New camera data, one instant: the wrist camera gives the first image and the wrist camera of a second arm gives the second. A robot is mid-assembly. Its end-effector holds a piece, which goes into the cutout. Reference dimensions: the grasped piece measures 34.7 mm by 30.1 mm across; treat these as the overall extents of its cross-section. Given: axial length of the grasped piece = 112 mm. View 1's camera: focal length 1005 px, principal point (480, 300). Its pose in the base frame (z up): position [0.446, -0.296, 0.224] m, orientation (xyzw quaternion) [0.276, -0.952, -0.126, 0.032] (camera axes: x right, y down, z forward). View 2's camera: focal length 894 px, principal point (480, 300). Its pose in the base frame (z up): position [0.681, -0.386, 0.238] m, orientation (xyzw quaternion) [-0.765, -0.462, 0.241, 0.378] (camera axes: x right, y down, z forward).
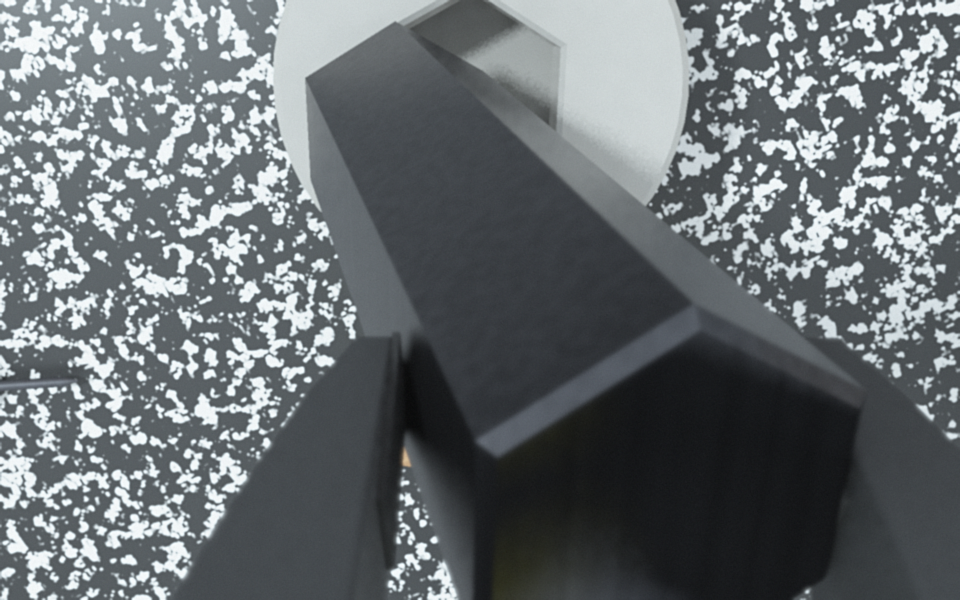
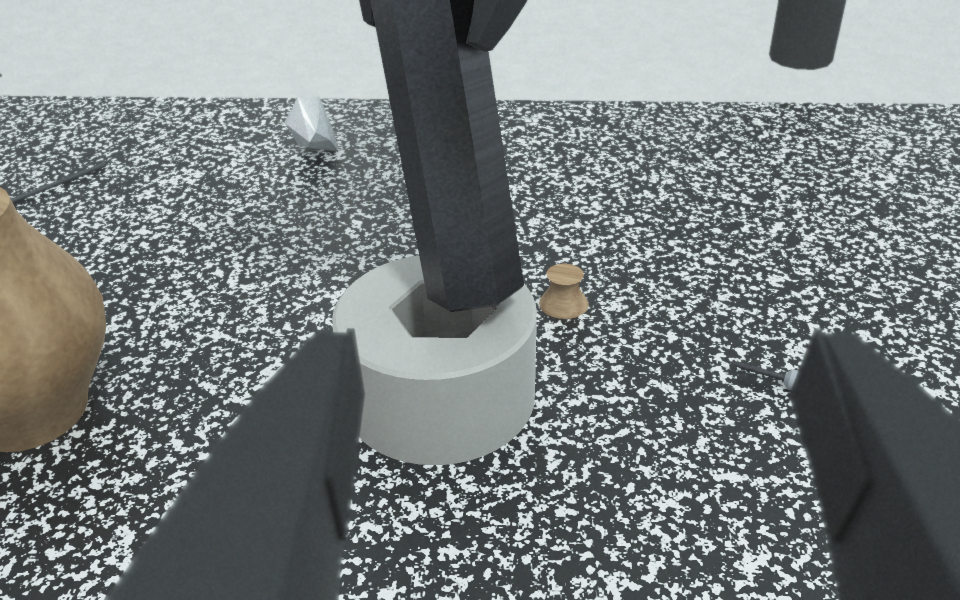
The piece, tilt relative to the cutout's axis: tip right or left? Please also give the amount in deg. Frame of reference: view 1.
15° left

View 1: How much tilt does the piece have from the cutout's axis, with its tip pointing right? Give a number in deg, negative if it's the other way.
-15

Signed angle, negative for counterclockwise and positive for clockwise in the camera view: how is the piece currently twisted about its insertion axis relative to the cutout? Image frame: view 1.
-2°

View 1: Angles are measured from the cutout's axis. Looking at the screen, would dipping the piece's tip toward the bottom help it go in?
Yes

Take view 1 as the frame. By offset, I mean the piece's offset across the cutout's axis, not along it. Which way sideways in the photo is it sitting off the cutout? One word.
left

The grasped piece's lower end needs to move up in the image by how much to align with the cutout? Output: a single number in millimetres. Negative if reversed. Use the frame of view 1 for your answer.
3.7

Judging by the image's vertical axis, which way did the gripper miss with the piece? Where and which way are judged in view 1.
Down
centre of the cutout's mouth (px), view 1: (466, 98)
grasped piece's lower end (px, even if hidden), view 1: (395, 123)
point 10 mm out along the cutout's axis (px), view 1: (465, 102)
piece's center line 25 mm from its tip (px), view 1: (426, 167)
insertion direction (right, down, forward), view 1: [0.01, -0.26, 0.97]
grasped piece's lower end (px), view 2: (476, 295)
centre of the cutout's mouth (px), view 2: (442, 307)
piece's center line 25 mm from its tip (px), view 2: (464, 227)
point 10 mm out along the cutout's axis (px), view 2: (441, 285)
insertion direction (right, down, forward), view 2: [0.02, 0.80, 0.60]
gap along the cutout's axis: 7.6 mm
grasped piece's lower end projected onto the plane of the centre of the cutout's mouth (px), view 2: (476, 312)
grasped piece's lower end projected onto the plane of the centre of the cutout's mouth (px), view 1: (399, 119)

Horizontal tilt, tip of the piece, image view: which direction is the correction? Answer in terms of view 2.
Left
